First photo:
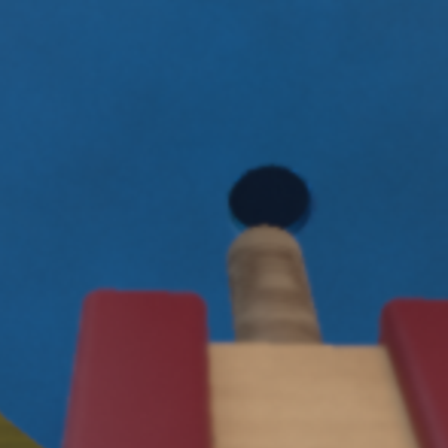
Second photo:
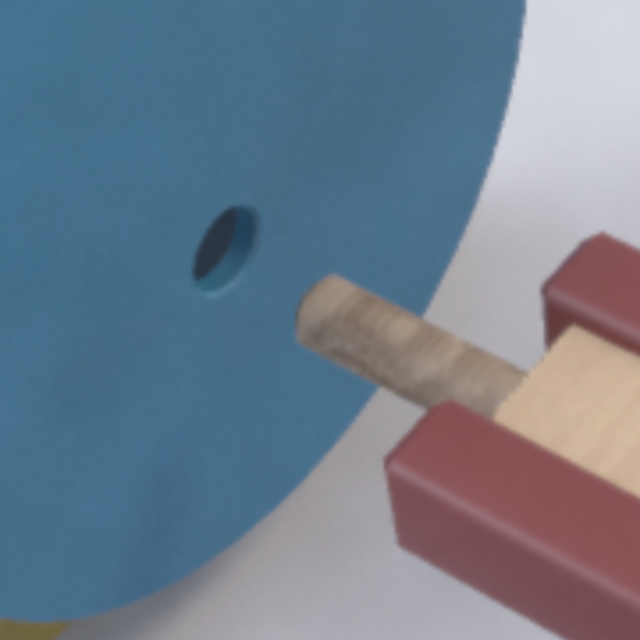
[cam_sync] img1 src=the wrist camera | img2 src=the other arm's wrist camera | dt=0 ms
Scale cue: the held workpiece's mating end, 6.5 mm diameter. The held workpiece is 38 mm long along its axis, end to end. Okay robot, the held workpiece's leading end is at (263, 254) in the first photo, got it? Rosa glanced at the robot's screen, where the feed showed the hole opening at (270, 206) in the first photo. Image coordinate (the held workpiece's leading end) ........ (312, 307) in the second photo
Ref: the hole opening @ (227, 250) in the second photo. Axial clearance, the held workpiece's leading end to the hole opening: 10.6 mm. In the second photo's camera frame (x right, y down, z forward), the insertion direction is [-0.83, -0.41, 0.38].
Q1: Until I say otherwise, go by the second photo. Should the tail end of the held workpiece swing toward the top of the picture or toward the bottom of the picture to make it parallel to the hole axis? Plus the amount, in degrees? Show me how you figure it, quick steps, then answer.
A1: Leading end at (312, 307)
30 mm back along its center line: (613, 461)
If it were straight, that would be at (611, 463)
The difference has a component of 2.1 px toward the top of the picture
At about 12.8 px/mm, that's 2.1 / 12.8 = 0.2 mm
Its tail end leans asin(0.2 / 30) = 0° that way
Answer: 0°
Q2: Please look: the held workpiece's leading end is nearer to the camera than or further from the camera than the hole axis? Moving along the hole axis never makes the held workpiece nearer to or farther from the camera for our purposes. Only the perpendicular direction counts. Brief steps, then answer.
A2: The second photo: leading end at (312, 307), hole at (227, 250)
The first photo: leading end at (263, 254), hole at (270, 206)
Let g be the gap along the axis, d the offset away from the second photo's camera, and s the offset downward in the second photo
s ≈ 0.9 mm
In the second photo it looks 8.3 mm out along the axis: 0.85 g + 0.53 d = 8.3
In the first photo it looks 3.9 mm out along the axis: 0.45 g + 0.84 d + 0.3 s = 3.9
Solving: g = 10.6 mm, d = -1.4 mm
Answer: Nearer
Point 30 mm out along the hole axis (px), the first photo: (305, 400)
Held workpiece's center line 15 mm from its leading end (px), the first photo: (280, 356)
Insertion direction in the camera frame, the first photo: [0.02, -0.23, 0.97]
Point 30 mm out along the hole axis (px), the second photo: (512, 398)
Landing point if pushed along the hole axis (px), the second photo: (215, 256)
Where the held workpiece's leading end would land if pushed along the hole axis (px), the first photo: (255, 199)
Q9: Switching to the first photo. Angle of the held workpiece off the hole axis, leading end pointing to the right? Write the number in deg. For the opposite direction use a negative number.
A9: -1
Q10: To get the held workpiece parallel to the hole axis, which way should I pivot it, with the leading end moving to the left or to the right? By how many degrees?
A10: 1° right
